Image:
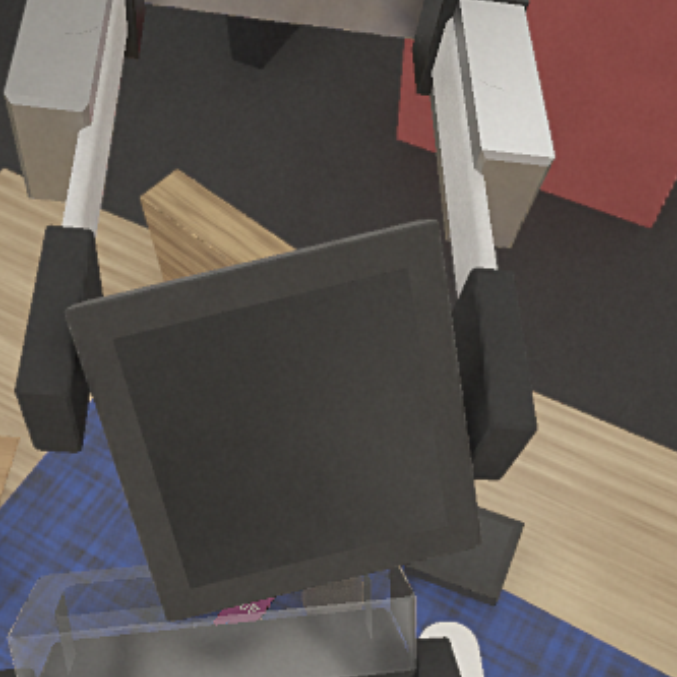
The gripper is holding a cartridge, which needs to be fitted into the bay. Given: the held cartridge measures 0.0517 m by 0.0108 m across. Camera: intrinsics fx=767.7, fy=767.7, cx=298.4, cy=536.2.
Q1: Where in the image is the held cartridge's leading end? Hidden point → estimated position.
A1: [321, 571]
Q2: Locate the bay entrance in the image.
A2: [215, 585]
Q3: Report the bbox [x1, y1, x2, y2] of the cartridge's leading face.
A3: [165, 521, 485, 624]
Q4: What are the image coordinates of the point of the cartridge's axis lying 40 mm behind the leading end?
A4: [264, 325]
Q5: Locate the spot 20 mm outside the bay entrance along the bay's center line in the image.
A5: [202, 474]
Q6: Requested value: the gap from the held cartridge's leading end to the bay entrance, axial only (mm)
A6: 4.1 mm
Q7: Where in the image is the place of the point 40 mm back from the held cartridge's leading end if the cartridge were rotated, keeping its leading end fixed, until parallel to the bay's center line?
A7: [306, 318]
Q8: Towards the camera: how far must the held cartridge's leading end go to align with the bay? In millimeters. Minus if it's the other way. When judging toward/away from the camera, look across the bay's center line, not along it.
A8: -7.2
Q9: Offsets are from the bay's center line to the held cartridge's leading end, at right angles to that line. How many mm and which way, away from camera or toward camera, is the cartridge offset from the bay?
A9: 7.2 mm toward the camera.
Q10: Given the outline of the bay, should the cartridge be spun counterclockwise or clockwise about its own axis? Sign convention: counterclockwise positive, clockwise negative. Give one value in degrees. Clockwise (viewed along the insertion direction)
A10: 0.0
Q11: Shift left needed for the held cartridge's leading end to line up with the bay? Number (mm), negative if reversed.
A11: 18.0
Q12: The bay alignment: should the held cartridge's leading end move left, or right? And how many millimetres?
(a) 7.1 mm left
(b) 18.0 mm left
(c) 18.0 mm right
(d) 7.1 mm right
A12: b
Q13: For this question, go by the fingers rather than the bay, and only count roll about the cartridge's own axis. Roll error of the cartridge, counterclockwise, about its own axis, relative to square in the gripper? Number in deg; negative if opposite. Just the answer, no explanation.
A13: 0.7
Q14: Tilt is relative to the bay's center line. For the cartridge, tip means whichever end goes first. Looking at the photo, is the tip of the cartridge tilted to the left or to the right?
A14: To the right.
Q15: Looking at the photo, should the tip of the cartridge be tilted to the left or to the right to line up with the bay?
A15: To the left.
